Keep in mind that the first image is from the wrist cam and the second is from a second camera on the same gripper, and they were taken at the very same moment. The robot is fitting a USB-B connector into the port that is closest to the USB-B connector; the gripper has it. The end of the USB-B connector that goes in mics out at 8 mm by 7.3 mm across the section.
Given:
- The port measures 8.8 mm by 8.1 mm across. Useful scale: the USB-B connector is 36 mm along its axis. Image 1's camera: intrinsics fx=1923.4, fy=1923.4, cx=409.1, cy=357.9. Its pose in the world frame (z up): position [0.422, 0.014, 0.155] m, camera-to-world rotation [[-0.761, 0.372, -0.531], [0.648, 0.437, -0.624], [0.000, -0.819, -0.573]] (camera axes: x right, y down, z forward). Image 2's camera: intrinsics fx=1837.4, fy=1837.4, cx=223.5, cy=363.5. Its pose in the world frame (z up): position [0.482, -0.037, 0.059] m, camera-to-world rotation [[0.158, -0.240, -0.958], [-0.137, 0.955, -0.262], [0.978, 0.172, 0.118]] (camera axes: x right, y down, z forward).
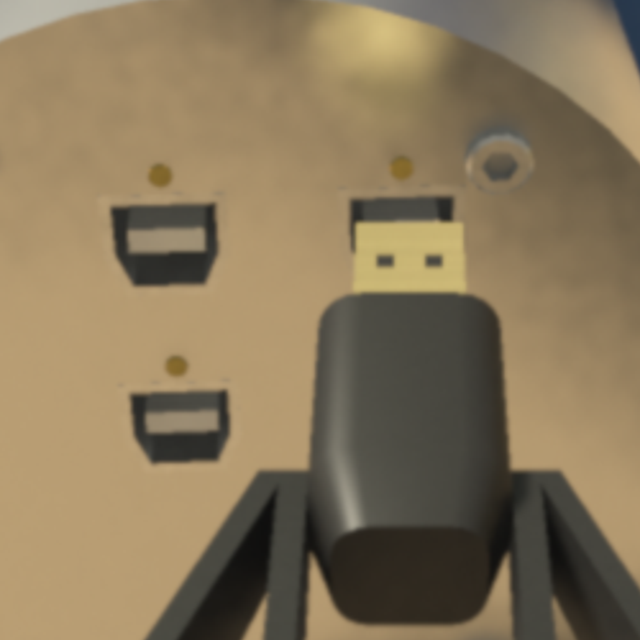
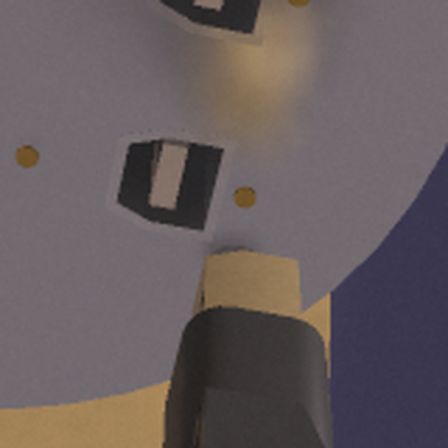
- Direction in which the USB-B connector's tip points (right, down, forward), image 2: [0.00, -0.57, 0.82]
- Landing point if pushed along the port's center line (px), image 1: (398, 169)
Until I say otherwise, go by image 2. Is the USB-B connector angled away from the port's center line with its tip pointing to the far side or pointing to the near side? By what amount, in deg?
3.5° to the far side
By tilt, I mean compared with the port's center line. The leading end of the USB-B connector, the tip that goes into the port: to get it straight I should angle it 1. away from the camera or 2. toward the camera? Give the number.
2
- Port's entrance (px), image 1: (401, 237)
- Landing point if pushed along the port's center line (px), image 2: (243, 193)
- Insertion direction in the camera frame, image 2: [0.01, -0.62, 0.78]
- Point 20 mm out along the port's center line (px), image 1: (417, 374)
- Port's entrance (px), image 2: (168, 181)
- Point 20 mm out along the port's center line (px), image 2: (158, 321)
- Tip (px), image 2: (242, 291)
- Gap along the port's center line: 14 mm
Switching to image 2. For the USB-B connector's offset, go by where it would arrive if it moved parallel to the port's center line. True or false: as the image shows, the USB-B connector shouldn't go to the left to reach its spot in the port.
False
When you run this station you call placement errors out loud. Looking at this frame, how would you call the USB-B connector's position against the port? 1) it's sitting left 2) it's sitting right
2
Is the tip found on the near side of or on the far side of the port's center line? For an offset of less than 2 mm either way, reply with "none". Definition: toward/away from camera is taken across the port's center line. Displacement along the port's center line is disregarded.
none
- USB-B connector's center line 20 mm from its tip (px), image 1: (409, 418)
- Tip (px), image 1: (409, 262)
